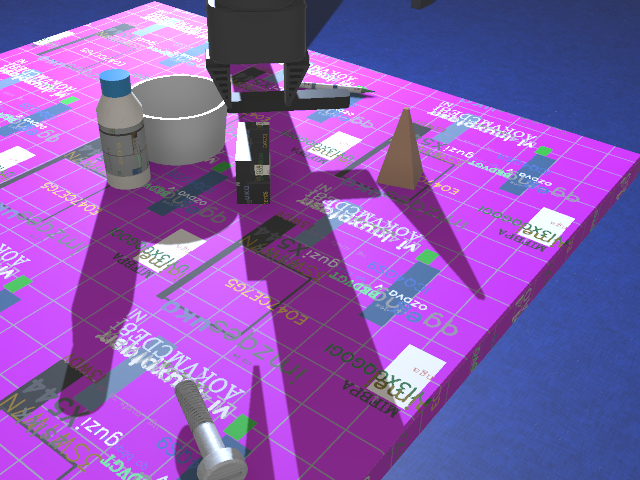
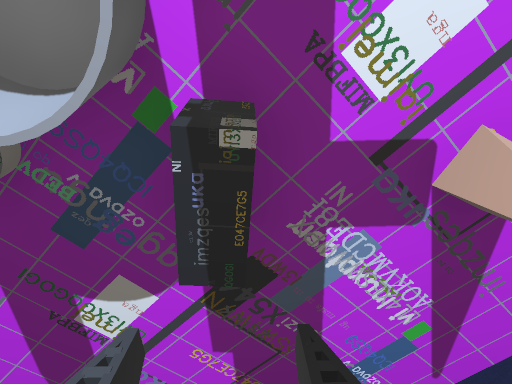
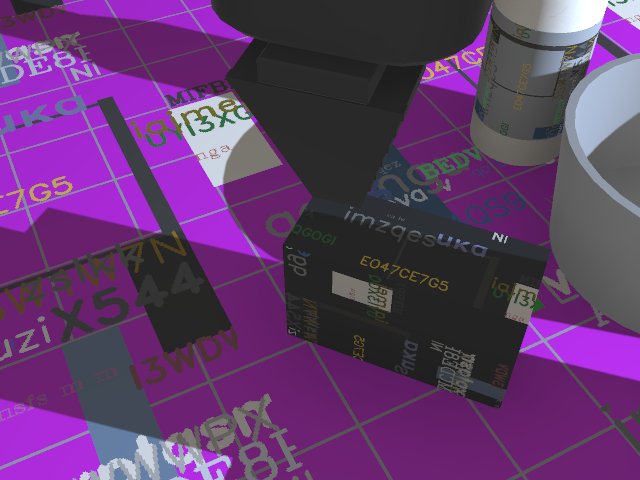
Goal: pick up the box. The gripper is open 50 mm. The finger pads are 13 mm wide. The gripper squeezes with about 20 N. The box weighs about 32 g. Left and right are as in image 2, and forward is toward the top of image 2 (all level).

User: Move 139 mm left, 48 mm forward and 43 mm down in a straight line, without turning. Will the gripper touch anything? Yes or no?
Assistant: Yes
